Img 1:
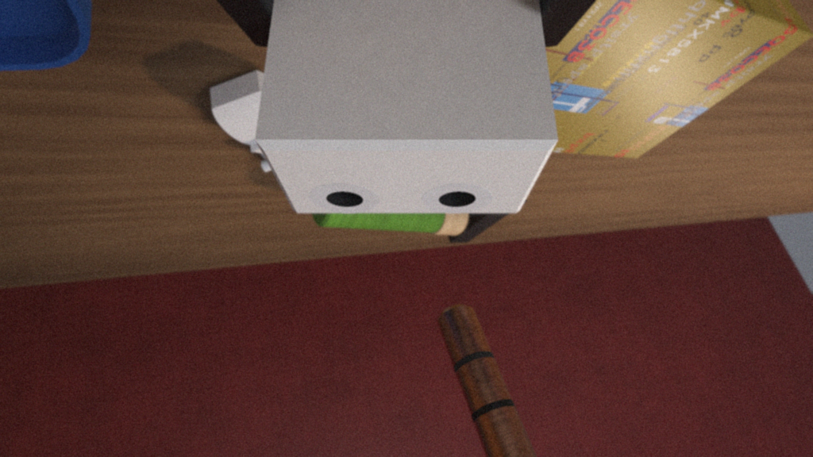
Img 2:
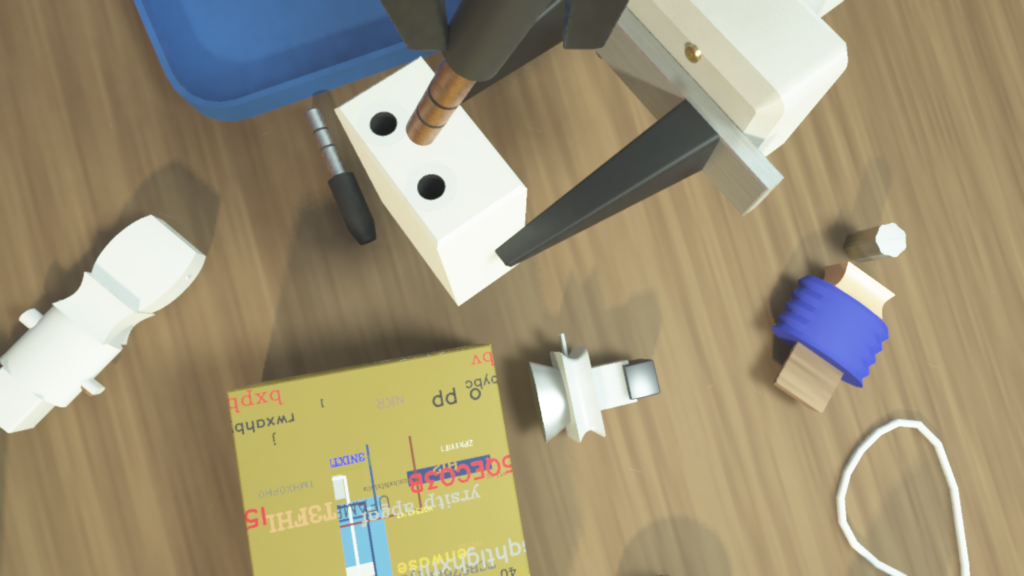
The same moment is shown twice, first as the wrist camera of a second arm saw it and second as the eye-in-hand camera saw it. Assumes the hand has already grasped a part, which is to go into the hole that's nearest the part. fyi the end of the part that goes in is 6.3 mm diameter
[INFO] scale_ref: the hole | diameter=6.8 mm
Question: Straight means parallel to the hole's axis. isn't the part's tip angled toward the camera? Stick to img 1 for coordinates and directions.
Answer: no
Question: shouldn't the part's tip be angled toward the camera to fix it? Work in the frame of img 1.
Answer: yes
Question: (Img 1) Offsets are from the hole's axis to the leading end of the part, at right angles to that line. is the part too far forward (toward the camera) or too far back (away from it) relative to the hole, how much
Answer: too far forward, 2 mm
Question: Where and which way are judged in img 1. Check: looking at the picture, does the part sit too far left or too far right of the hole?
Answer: Too far left
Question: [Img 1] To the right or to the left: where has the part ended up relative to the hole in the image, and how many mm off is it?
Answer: To the left, 1 mm
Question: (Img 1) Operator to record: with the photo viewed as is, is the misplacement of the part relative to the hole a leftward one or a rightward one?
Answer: Leftward
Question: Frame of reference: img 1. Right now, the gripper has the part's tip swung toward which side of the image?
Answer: Left
